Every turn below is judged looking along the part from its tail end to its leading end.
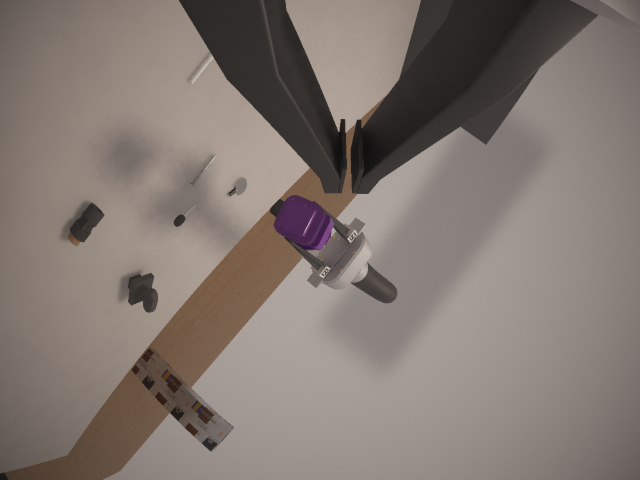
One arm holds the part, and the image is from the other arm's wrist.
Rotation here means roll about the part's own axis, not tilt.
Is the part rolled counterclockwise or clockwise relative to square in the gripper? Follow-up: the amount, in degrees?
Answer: clockwise, 12°

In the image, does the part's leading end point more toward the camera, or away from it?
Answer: toward
